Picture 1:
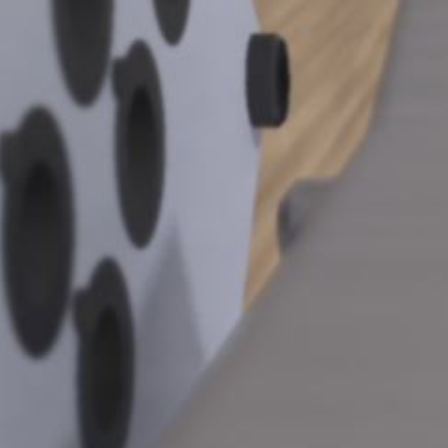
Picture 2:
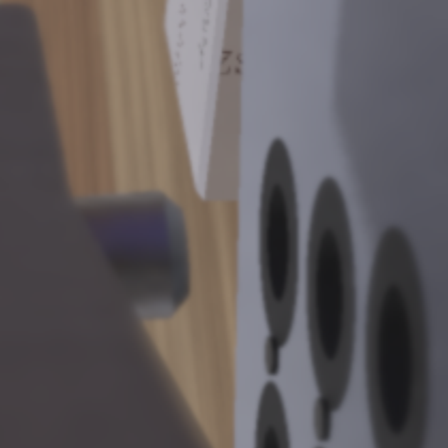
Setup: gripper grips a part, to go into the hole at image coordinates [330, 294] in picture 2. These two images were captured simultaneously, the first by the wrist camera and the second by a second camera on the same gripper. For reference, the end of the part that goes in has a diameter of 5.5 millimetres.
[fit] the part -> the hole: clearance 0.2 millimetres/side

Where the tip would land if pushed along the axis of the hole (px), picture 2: [349, 251]
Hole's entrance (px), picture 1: [140, 144]
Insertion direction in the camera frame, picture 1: [-1.00, 0.01, -0.02]
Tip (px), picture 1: [285, 234]
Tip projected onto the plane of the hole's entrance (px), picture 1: [142, 236]

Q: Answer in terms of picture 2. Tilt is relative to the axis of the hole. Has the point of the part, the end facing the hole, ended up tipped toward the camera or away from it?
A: Toward the camera

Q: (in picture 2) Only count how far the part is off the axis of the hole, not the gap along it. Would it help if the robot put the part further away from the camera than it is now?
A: Yes

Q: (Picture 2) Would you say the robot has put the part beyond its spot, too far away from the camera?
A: No
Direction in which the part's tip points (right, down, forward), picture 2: [1.00, -0.08, -0.03]
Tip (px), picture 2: [184, 252]

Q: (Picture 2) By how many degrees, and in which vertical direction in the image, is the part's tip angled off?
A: 3.9° up

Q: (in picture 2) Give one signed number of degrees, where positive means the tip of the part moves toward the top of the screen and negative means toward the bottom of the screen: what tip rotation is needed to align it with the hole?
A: -3.9

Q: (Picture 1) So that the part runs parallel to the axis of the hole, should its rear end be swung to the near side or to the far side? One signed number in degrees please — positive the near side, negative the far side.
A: -2.6

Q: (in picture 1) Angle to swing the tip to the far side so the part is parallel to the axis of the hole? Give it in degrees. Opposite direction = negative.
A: -2.6

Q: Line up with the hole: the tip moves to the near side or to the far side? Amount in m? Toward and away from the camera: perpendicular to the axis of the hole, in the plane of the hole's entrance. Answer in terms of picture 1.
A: Near side, 0.0003 m

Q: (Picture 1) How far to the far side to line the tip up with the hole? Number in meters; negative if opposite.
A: -0.0003
